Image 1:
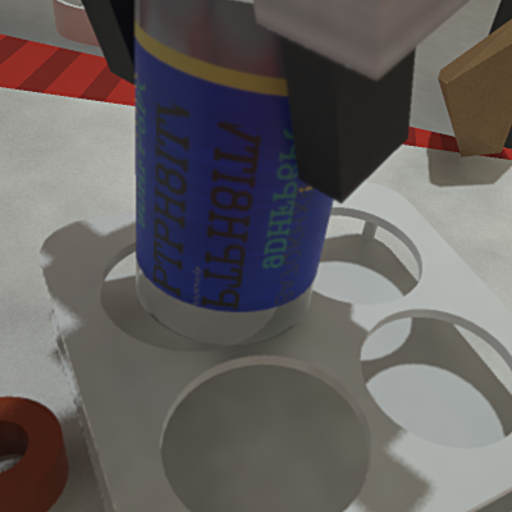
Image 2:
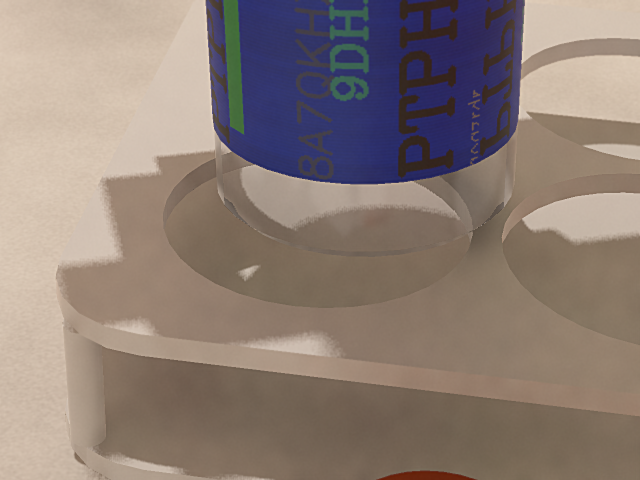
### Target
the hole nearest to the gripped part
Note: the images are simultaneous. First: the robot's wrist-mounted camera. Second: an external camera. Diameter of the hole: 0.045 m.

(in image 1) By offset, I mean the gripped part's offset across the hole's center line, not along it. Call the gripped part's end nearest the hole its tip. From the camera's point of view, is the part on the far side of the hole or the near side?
The near side
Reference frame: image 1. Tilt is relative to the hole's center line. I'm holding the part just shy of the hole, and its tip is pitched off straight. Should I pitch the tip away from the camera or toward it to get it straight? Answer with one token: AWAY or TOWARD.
AWAY
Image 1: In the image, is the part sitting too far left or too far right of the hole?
Right
